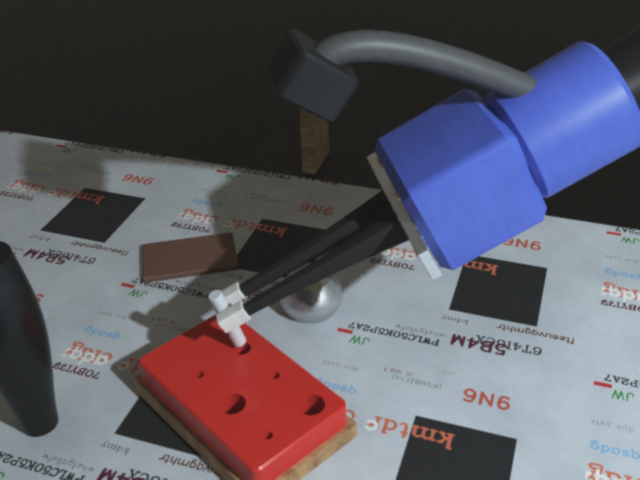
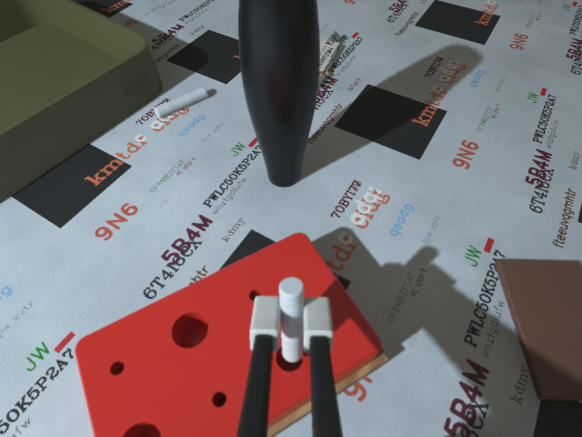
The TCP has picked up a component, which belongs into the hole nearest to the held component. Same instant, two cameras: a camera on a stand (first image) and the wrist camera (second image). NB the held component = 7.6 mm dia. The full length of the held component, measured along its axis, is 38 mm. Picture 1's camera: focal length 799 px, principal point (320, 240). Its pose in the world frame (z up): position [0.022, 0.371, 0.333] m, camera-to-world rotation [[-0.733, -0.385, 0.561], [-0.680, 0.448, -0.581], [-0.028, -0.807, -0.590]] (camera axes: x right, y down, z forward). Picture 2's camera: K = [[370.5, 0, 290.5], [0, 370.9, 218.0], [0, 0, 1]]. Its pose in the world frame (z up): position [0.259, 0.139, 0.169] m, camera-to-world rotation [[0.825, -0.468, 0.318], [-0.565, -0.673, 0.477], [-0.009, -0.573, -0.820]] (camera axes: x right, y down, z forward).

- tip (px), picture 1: (239, 342)
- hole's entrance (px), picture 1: (241, 348)
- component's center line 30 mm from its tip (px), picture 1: (220, 305)
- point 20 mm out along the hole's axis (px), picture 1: (238, 321)
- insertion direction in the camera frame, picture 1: [0.03, 0.81, 0.59]
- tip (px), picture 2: (292, 353)
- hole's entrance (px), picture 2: (289, 357)
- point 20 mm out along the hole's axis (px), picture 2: (288, 341)
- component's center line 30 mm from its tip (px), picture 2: (291, 302)
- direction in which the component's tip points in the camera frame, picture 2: [0.01, 0.77, 0.64]
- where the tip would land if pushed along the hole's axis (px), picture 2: (292, 355)
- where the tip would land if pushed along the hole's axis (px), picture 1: (240, 347)

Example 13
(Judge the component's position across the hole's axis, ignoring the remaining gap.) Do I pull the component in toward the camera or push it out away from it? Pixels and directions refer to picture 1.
Pull it in toward the camera, 1.2 mm.

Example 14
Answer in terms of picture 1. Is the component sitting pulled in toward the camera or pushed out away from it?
Pushed out away from the camera, 1.2 mm.

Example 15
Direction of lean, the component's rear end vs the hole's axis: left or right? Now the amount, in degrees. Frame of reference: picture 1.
left, 15 deg

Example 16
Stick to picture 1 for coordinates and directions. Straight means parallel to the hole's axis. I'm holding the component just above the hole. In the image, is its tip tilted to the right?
Yes

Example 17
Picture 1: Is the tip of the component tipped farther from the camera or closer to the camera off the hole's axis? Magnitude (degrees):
farther, 1 deg

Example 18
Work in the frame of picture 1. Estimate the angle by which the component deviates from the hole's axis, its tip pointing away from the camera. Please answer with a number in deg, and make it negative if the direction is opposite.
1
